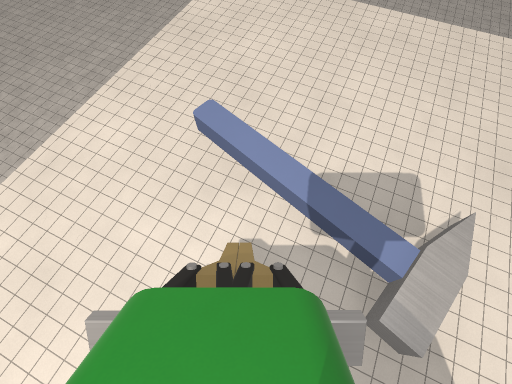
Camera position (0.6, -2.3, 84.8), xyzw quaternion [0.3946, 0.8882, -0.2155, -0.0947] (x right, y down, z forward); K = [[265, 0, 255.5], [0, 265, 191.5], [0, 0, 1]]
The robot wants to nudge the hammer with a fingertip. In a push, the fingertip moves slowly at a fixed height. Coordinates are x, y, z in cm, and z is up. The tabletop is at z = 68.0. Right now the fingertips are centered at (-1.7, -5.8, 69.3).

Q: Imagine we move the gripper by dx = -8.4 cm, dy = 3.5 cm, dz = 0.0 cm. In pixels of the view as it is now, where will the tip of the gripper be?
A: (366, 191)

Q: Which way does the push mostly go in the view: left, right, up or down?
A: right

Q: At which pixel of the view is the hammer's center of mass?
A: (403, 269)

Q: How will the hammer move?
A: It slides, and turns clockwise by about 40° (seen from above).
